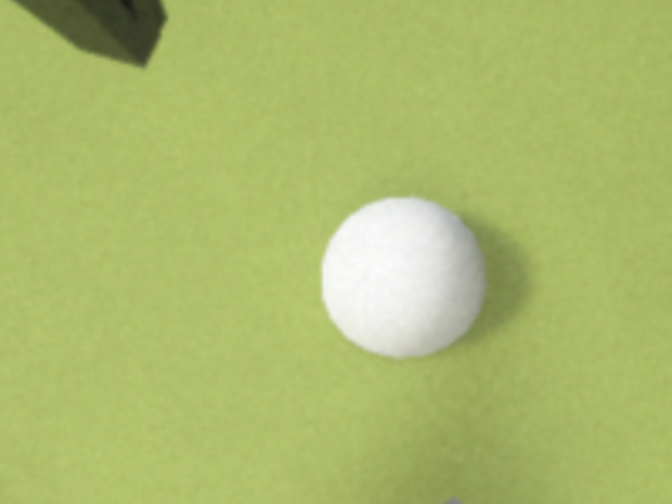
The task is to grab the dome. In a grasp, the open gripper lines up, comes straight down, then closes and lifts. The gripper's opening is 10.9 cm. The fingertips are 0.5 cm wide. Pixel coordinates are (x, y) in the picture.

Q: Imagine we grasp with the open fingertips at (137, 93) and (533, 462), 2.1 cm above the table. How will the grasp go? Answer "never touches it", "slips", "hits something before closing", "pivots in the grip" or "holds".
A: never touches it
